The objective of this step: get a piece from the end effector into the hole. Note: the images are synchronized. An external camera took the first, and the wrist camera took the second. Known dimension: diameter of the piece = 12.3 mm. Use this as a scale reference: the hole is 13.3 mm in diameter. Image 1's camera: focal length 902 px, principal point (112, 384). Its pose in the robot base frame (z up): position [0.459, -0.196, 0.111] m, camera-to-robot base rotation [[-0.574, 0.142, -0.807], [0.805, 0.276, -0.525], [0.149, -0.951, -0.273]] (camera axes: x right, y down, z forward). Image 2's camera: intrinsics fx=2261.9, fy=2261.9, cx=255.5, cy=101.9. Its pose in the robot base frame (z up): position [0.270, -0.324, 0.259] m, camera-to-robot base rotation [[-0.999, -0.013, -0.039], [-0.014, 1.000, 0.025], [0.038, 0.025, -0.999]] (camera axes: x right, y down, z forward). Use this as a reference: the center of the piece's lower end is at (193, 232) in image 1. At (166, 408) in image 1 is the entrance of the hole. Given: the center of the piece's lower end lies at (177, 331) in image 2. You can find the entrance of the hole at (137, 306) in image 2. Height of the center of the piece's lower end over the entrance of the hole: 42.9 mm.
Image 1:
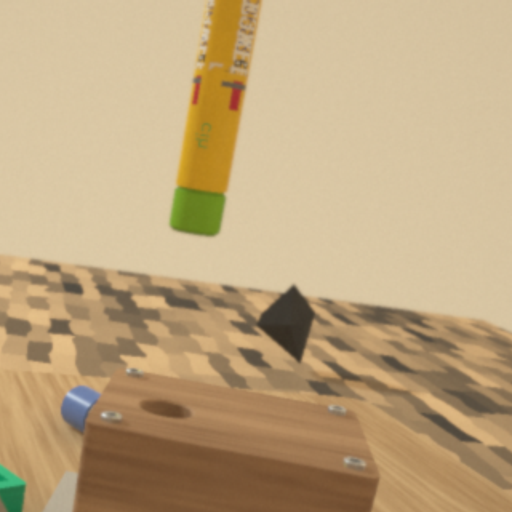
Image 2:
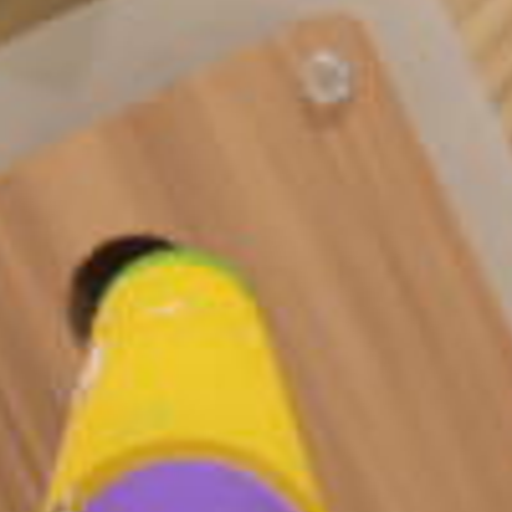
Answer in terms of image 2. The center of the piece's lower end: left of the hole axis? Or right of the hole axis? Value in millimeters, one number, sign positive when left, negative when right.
-3.6
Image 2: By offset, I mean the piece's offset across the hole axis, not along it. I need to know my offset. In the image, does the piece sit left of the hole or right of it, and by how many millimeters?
Right of it, 3.6 mm
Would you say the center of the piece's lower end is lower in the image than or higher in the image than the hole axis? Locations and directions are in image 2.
higher
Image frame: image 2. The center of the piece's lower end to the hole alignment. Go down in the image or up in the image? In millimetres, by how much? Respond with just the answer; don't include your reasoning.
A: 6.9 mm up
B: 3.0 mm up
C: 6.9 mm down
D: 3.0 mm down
D
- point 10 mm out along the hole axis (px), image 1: (173, 369)
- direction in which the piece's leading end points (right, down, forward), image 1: [-0.15, 0.95, 0.27]
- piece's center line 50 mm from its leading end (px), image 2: (180, 450)
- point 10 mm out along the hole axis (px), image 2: (135, 318)
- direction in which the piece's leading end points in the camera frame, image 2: [-0.04, -0.03, 1.00]
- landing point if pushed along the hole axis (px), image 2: (175, 273)
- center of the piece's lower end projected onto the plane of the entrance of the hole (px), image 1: (164, 402)
